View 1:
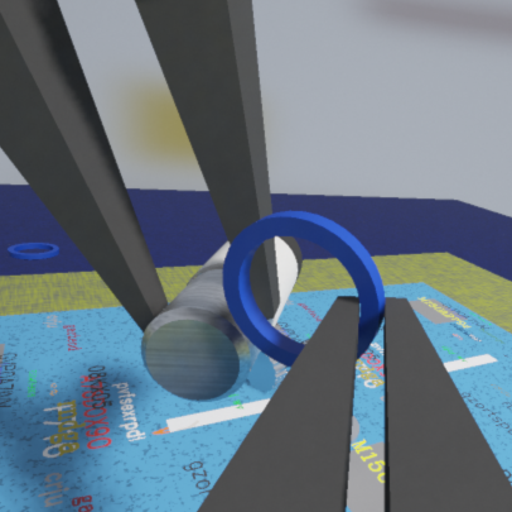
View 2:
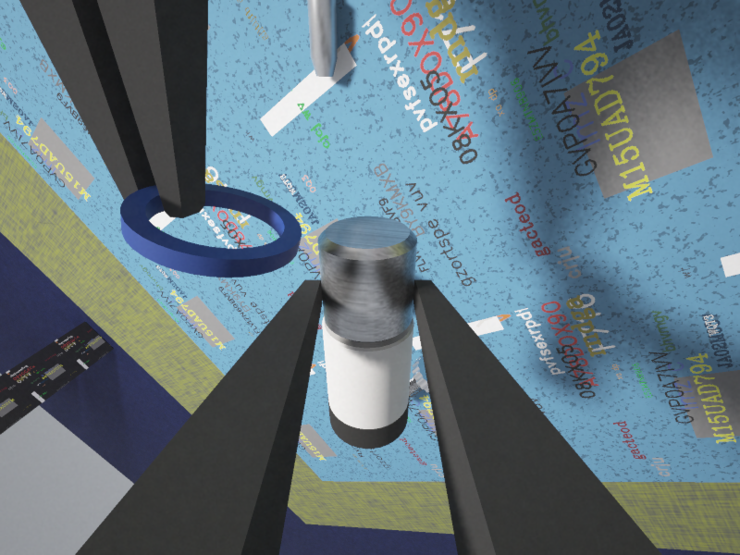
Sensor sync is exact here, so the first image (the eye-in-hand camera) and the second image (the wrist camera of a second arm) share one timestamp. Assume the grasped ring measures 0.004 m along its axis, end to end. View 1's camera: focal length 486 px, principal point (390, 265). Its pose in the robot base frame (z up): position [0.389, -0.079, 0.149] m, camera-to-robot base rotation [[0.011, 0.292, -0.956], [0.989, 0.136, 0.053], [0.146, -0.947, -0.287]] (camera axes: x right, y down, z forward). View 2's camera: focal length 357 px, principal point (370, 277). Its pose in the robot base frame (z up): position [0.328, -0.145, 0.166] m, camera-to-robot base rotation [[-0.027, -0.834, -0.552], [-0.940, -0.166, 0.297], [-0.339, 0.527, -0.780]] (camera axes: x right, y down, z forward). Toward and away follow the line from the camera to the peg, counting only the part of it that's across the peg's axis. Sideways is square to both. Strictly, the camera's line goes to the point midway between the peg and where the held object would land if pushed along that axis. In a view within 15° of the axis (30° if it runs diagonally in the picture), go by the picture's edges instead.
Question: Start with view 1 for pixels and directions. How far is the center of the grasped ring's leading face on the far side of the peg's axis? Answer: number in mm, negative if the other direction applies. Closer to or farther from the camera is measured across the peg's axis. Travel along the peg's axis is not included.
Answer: -32.1

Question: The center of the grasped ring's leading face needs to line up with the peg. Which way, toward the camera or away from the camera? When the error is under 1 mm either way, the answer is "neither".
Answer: away

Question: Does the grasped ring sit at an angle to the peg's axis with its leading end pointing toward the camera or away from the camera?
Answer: toward

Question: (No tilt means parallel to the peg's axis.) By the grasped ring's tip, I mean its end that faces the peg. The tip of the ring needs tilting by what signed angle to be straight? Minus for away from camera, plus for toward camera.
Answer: -11°

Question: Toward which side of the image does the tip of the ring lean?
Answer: Right

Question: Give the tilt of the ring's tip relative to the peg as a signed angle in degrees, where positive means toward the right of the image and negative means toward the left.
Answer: +13°
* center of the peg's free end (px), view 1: (192, 361)
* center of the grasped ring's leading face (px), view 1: (306, 290)
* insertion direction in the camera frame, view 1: [0.00, -0.36, 0.93]
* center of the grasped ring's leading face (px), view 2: (218, 233)
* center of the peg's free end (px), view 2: (367, 230)
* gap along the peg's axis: 5.3 mm
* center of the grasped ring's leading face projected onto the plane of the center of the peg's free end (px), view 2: (223, 255)
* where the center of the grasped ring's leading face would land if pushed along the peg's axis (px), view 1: (310, 280)

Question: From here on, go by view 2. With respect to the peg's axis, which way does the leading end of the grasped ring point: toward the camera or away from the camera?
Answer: away

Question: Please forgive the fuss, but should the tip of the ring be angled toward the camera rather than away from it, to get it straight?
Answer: Yes
